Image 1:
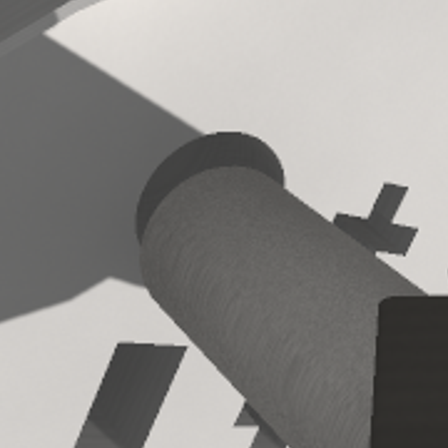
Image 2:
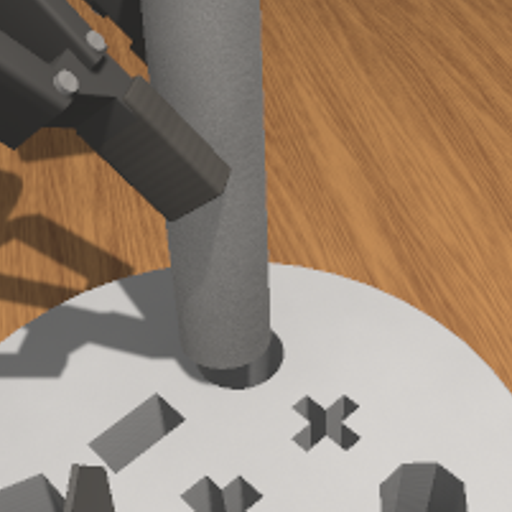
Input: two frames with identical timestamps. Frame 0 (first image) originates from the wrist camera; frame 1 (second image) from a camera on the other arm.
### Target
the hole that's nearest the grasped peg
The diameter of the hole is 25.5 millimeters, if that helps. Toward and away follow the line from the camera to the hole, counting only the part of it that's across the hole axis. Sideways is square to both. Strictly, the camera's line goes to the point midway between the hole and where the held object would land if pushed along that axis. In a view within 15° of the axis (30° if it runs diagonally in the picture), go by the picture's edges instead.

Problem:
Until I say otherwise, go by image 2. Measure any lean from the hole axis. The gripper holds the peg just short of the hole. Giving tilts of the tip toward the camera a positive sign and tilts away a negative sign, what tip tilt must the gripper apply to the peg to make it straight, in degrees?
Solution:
-7.2°
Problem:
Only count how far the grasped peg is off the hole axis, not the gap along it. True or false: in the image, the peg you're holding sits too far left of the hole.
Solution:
True
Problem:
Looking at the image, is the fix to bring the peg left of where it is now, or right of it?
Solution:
The fix is to bring it right.
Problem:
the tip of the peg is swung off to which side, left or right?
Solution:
left
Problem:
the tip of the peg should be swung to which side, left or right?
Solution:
right
